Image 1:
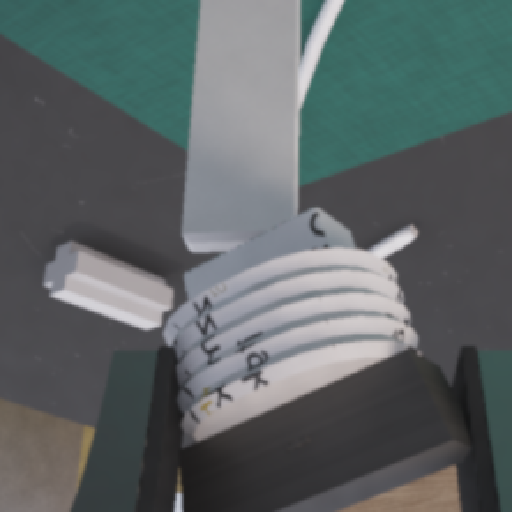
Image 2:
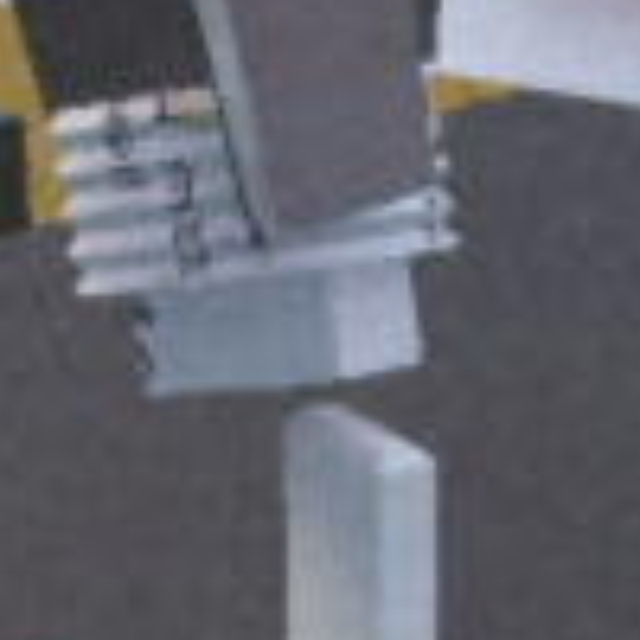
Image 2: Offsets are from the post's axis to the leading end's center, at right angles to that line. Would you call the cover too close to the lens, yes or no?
No

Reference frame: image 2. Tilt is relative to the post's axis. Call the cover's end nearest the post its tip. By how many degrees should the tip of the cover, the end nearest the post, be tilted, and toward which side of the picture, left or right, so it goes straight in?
8° to the left

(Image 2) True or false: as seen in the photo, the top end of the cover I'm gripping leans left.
True

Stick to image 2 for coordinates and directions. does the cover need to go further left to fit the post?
no

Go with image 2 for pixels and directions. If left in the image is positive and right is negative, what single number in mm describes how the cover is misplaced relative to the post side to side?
+7.1 mm

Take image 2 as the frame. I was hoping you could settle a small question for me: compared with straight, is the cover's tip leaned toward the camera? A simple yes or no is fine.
Yes

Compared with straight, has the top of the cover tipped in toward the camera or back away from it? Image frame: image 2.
It has tipped 13 degrees back away from the camera.

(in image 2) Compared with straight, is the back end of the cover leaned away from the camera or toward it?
Away from the camera
